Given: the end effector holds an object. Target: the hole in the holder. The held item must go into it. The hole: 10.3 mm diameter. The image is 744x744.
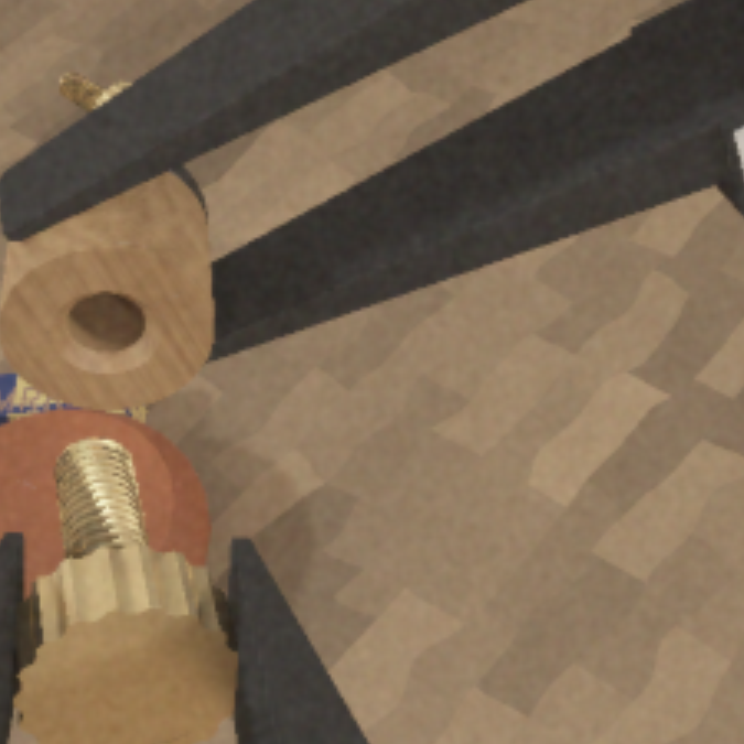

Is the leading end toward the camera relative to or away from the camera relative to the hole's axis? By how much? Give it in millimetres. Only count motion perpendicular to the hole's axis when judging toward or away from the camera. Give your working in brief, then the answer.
Leading end at (93,466), hole at (106,333)
Gap along the axis ≈ 17.0 mm
Pushed straight in, it lands at (96,372)
Its miss has a component of 39.3 px away from the camera
Scale that way ≈ 5.61 px/mm
Offset = 39.3 / 5.61 = 7.0 mm
So: away, 7.0 mm

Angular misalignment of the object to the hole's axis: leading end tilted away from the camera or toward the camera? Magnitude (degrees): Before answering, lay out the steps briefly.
If it were straight, the object would be seen about 47° from end-on
It's seen about 40° from end-on
Its back end leans 47 - 40 = 7° toward the camera, so its leading end points away from the camera
So: away, 7 deg

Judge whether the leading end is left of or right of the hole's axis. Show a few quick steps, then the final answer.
Leading end at (93,466), hole at (106,333)
Gap along the axis ≈ 17.0 mm
Pushed straight in, it lands at (96,372)
Its miss has a component of 8.3 px left
Scale that way ≈ 7.62 px/mm
Offset = 8.3 / 7.62 = 1.1 mm
So: left
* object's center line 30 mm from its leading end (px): (122,644)
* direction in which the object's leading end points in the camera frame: [-0.13, -0.55, 0.83]
